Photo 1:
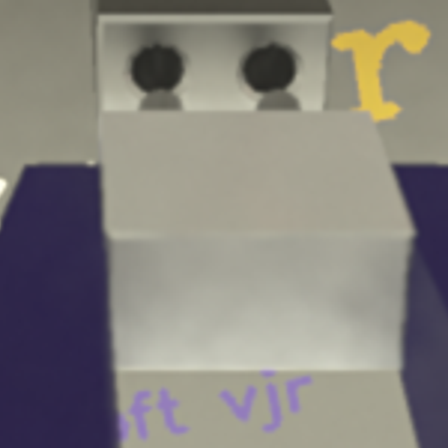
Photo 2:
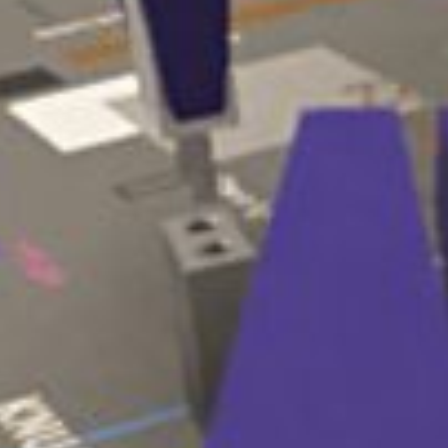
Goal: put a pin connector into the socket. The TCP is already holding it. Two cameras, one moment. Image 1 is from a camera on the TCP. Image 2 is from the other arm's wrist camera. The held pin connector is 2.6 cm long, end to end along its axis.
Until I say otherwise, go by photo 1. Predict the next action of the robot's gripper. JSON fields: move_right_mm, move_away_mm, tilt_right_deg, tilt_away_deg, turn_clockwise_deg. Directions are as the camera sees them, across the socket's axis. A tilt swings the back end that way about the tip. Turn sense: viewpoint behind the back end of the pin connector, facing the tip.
{"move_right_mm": 0.1, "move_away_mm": -0.2, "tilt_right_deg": 0, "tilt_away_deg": 0, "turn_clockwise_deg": 0}

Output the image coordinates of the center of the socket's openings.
(214, 73)

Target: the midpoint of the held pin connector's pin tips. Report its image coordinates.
(219, 111)

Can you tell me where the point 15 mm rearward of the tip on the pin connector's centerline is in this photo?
(239, 213)

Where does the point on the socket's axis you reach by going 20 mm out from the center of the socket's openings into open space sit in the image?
(239, 203)

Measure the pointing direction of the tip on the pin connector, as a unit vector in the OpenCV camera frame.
[0.00, -0.42, 0.91]

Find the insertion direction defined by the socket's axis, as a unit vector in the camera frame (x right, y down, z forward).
[0.00, -0.42, 0.91]

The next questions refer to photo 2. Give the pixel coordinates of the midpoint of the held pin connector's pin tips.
(199, 188)

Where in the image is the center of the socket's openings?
(207, 236)

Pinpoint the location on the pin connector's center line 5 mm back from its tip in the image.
(193, 148)

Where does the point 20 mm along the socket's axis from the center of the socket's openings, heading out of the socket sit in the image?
(185, 75)

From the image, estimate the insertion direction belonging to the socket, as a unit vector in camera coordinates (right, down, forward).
[0.13, 0.95, 0.29]

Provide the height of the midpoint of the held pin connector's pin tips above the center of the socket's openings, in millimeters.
6.0

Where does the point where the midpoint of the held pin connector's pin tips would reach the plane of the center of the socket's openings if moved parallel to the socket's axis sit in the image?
(205, 236)

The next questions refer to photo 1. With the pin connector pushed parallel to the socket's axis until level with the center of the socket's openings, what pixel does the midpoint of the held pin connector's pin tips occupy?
(212, 75)
